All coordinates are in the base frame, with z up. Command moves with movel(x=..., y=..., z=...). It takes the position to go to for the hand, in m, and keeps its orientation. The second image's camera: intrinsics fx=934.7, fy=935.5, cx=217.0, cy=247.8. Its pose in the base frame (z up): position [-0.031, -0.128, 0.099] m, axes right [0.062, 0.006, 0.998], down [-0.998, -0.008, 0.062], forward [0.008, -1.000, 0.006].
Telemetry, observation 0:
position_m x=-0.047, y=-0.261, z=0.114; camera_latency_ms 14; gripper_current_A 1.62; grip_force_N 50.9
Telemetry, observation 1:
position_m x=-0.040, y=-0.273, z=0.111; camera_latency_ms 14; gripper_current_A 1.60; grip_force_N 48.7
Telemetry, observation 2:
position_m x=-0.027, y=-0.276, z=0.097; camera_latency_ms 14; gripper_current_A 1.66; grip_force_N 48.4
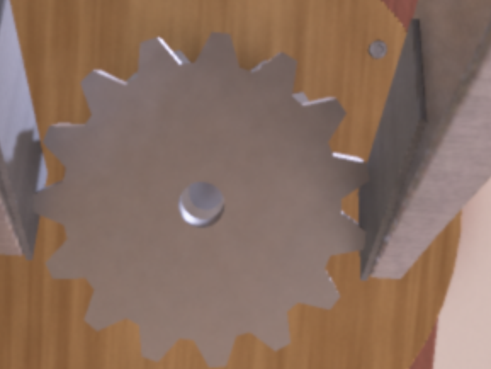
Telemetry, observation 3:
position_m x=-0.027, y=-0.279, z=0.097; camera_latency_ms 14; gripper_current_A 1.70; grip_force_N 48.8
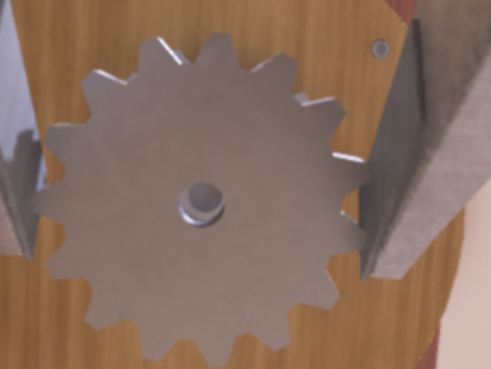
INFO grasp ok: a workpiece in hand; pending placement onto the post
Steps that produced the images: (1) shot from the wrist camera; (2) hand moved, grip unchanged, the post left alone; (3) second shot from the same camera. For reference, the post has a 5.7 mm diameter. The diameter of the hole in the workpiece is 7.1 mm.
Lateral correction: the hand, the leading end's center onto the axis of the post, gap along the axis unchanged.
movel(x=-0.027, y=-0.279, z=0.097)
